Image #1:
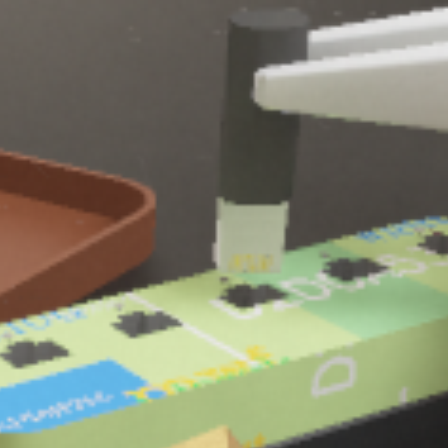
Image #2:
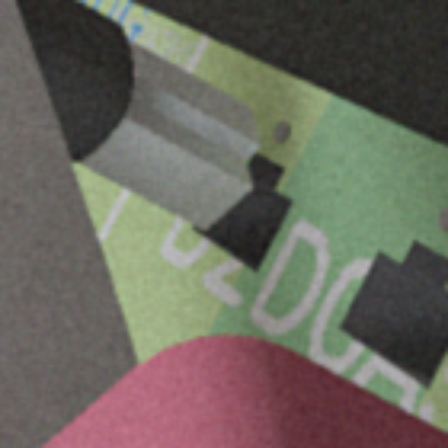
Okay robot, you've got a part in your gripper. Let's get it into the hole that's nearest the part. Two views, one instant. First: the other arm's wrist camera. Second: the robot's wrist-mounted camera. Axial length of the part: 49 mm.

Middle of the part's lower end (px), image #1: (247, 266)
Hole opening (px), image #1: (253, 296)
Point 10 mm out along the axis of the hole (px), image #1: (258, 248)
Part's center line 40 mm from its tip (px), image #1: (265, 68)
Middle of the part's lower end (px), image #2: (219, 163)
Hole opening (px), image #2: (241, 215)
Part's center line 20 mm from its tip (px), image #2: (49, 70)
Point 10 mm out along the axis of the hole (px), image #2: (159, 170)
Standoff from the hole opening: 5 mm
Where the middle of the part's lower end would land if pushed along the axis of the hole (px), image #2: (260, 186)
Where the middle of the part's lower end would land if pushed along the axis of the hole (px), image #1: (245, 290)
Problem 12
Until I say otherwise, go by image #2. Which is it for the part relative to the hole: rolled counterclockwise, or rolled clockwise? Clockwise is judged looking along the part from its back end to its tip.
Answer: Clockwise
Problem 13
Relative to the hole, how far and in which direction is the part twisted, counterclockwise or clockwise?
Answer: It's twisted 32° clockwise.
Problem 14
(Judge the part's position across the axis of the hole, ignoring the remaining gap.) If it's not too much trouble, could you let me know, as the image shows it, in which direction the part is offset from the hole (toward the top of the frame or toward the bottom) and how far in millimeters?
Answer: Toward the top of the frame, 3 mm
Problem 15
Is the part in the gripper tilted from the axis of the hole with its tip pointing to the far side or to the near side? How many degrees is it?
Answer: 0°
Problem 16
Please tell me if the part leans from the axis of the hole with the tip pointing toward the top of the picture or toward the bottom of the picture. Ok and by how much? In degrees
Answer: Up, 1°
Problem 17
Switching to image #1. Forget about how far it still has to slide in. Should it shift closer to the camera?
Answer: Yes
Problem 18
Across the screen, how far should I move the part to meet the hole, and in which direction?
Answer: 2 mm to the right
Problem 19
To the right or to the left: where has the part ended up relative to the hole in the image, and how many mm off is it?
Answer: To the left, 2 mm
